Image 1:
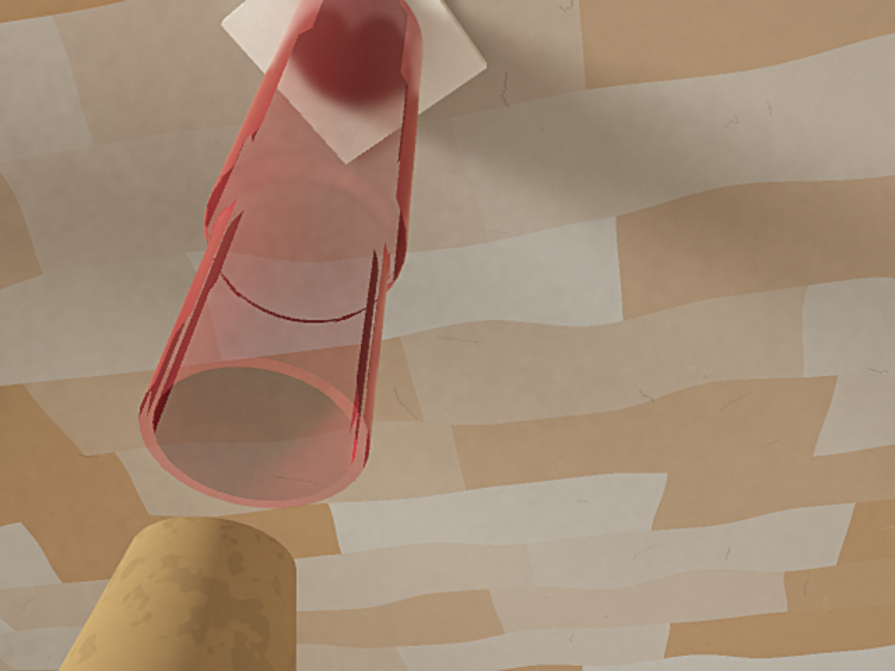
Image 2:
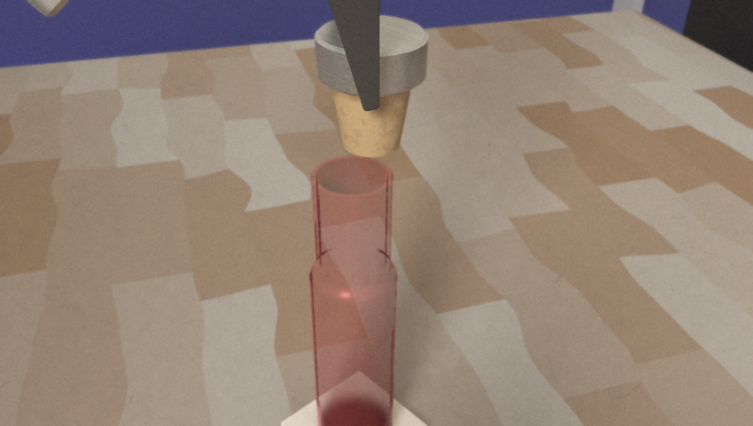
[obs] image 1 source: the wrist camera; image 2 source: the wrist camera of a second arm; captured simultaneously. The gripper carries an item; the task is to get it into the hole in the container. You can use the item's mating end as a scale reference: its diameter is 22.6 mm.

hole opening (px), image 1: (256, 439)
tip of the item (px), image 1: (214, 565)
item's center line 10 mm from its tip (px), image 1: (190, 656)
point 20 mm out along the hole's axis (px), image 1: (215, 600)
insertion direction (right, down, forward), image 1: [0.01, -0.66, 0.75]
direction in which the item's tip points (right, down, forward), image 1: [0.01, -0.66, 0.75]
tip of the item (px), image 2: (371, 143)
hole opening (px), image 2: (352, 175)
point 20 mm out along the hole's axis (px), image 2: (351, 118)
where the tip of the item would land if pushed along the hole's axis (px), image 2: (370, 179)
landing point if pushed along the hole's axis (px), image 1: (239, 470)

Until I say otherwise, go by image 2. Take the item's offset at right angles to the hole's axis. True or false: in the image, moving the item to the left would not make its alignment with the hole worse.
True

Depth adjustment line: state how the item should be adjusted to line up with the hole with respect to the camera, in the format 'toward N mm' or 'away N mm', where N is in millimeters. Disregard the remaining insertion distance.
away 2 mm

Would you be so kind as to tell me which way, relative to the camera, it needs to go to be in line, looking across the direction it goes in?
Away from the camera

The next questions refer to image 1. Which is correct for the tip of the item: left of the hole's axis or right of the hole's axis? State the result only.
left
